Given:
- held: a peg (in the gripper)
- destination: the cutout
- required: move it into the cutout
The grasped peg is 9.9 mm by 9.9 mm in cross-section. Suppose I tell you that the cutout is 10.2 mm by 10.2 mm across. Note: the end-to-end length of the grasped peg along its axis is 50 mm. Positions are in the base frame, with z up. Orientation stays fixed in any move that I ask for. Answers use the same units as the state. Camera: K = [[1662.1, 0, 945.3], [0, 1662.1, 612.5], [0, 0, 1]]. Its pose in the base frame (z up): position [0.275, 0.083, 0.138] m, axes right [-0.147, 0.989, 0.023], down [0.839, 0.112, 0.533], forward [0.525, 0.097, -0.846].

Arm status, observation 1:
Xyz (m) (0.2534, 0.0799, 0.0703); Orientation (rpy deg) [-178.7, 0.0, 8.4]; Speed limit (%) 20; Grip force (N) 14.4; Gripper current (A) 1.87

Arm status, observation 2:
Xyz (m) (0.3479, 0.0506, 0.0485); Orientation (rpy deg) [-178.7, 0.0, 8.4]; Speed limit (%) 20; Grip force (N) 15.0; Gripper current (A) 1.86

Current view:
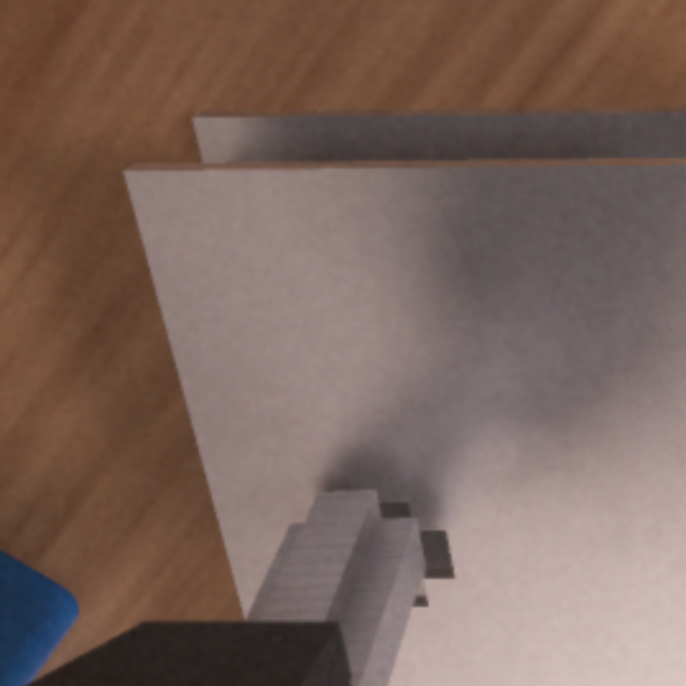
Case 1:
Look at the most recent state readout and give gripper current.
1.86 A
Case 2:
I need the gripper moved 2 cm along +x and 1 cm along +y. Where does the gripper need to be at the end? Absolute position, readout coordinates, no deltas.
(0.3679, 0.0606, 0.0485)
